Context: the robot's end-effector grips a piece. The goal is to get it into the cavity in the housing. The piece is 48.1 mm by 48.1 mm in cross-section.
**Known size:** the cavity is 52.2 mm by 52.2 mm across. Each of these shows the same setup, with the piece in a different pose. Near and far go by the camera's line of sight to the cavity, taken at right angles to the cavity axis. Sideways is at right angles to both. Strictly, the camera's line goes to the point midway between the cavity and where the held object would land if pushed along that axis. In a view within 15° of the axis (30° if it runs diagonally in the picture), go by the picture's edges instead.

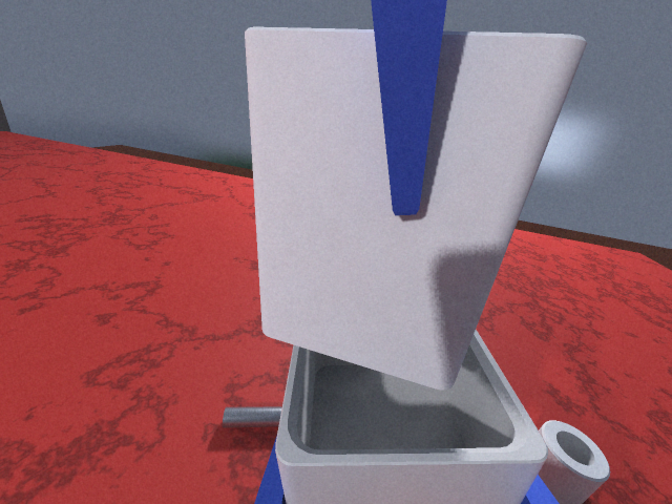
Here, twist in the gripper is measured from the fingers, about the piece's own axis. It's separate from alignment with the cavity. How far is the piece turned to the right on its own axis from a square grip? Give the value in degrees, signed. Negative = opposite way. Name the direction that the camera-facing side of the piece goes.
-10.4
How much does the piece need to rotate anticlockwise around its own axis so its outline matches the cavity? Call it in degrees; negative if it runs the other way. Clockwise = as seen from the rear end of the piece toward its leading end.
18.1
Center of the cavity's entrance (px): (390, 352)
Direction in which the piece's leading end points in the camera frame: [-0.08, 0.88, 0.46]

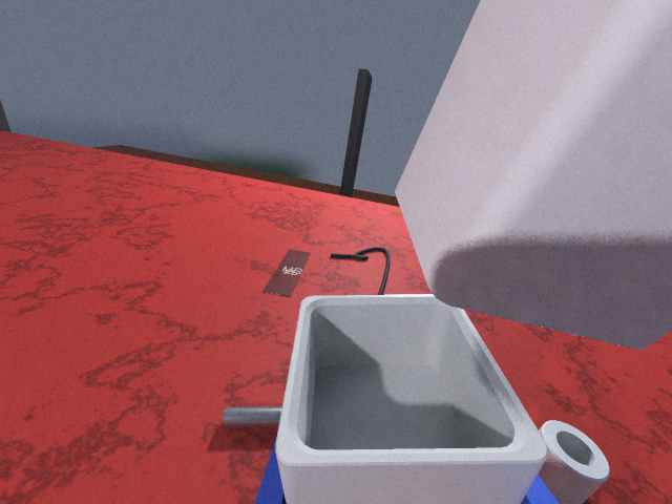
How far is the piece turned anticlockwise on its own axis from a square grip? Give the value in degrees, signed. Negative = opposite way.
16.8
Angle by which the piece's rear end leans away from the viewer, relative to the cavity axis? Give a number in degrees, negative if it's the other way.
-1.0
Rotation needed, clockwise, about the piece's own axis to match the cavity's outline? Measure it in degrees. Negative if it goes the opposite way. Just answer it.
0.4
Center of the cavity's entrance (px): (390, 352)
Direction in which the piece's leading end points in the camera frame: [-0.29, 0.77, 0.57]

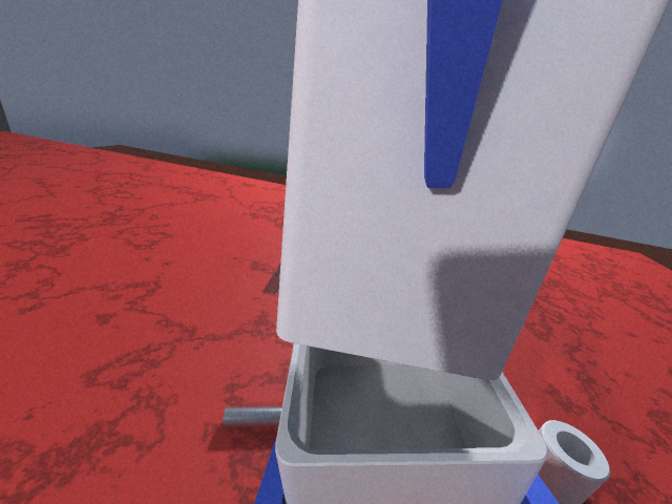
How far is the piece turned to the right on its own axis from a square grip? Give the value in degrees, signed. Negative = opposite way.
2.2
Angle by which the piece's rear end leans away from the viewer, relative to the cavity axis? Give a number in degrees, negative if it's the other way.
7.2
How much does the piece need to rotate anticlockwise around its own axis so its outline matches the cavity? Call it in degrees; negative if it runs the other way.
7.3
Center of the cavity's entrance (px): (390, 352)
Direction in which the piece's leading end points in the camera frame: [-0.14, 0.92, 0.37]

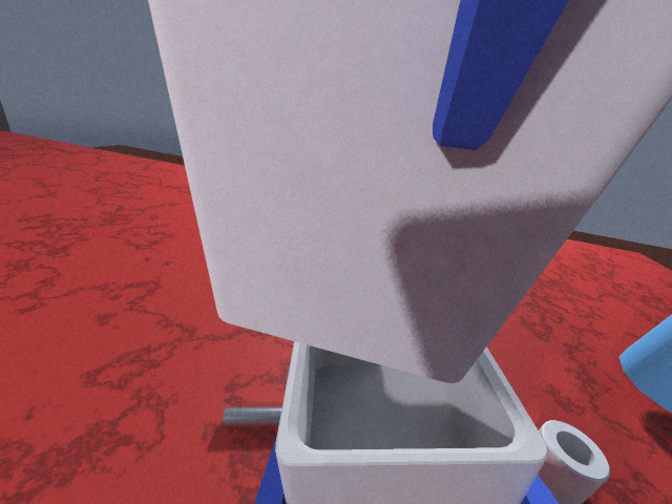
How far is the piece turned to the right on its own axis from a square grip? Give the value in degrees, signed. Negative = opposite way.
-12.7
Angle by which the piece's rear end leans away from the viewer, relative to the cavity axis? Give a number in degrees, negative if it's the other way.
-9.6
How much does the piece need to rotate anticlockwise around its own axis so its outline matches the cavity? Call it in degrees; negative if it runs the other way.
12.7
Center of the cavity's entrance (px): (390, 352)
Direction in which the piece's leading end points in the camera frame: [-0.12, 0.78, 0.62]

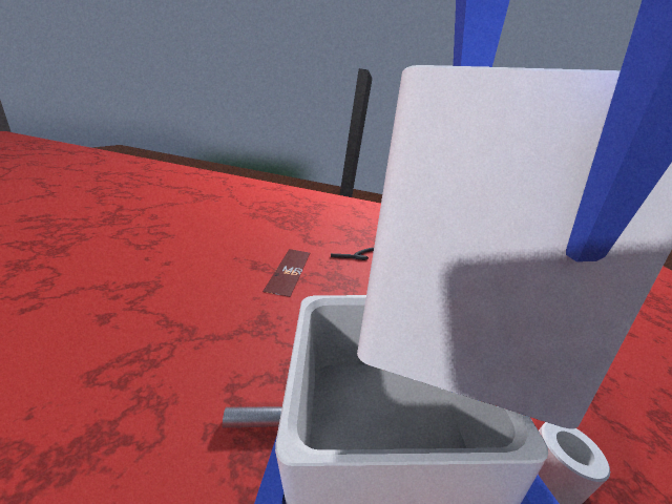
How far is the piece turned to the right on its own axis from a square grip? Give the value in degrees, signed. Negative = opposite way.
-19.9
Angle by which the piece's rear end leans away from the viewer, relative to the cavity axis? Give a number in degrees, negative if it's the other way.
10.0
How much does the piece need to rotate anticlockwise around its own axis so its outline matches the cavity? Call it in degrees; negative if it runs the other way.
19.4
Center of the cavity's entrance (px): (390, 352)
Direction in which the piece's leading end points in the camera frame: [-0.11, 0.94, 0.33]

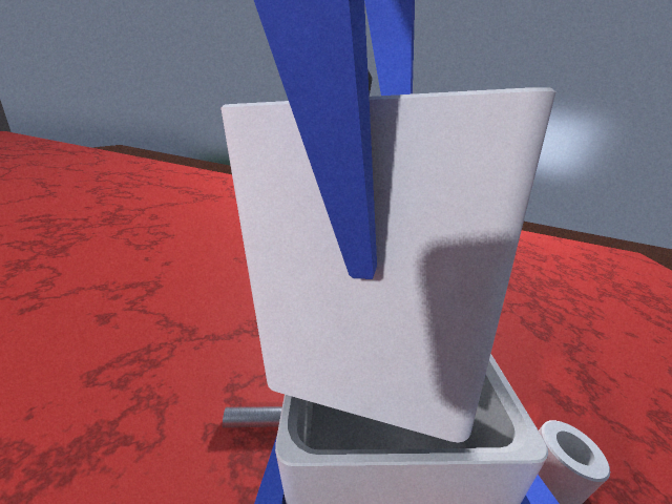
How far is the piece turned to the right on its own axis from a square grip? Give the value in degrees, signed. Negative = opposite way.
-0.1
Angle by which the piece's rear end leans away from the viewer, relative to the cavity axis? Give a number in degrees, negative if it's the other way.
3.5
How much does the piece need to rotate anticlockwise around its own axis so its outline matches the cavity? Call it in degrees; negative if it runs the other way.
18.5
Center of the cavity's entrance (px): (390, 352)
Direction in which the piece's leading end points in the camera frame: [0.02, 0.91, 0.40]
